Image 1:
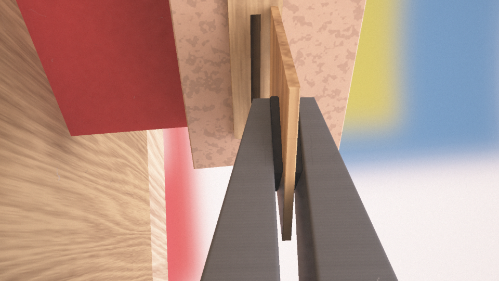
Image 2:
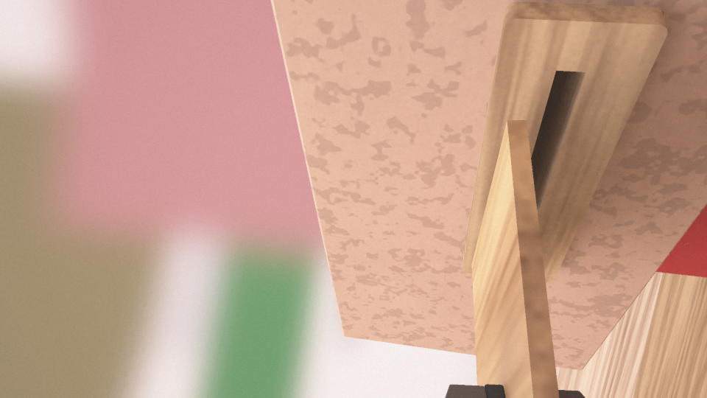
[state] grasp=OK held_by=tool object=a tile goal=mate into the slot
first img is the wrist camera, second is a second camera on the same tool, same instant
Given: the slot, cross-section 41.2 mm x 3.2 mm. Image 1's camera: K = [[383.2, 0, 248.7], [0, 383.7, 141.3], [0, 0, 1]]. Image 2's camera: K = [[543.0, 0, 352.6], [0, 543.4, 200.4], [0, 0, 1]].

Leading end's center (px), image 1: (273, 69)
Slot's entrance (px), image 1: (255, 74)
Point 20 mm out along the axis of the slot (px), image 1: (264, 109)
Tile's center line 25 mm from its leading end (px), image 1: (279, 106)
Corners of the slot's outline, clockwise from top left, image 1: (250, 14), (260, 14), (260, 123), (251, 124)
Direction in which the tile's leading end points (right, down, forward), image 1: [-0.01, -0.56, 0.83]
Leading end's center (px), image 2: (493, 206)
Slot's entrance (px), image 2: (535, 185)
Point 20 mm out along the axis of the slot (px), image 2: (538, 313)
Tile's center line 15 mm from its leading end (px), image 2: (500, 304)
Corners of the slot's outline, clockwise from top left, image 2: (556, 70), (586, 72), (521, 260), (502, 258)
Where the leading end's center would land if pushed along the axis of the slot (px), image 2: (493, 194)
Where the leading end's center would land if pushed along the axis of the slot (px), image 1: (272, 65)
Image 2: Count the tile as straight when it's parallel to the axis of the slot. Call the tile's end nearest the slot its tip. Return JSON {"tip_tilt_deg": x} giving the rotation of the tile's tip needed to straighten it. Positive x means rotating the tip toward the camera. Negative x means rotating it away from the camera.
{"tip_tilt_deg": -7}
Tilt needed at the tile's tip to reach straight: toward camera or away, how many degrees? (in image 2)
Away, 7°
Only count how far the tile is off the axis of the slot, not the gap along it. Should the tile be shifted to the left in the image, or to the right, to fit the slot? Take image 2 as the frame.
It should be shifted to the right.
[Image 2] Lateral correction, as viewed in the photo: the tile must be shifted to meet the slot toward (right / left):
Right
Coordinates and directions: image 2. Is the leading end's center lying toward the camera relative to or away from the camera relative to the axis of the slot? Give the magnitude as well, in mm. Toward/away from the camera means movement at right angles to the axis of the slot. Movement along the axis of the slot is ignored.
2 mm away
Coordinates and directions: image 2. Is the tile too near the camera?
No
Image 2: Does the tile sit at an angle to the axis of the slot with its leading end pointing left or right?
Left
